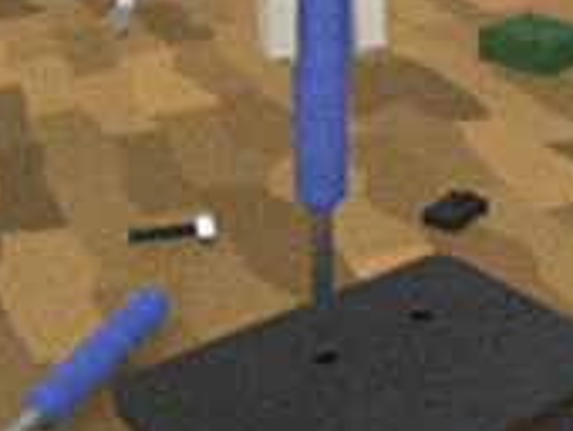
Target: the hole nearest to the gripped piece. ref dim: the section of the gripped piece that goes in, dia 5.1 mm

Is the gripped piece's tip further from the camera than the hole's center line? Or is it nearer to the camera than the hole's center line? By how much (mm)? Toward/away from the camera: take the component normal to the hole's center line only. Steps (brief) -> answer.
Tip at (323, 345), hole at (325, 356)
Gap along the axis ≈ 0.8 mm
Pushed straight in, it lands at (323, 348)
Its miss has a component of 8.1 px further from the camera
Scale that way ≈ 2.47 px/mm
Offset = 8.1 / 2.47 = 3.3 mm
So: 3.3 mm further
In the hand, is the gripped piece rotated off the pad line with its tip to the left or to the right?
Left
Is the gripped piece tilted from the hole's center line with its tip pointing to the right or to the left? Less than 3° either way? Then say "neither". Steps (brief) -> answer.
Tip at (323, 345)
50 mm back along its center line: (319, 132)
If it were straight, that would be at (312, 133)
The difference has a component of 7.6 px to the right
At about 5.0 px/mm, that's 7.6 / 5.0 = 1.5 mm
Its upper end leans asin(1.5 / 50) = 2° that way, so its tip points to the left
So: neither
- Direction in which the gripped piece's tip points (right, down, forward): [-0.04, 0.89, 0.46]
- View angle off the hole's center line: 57°
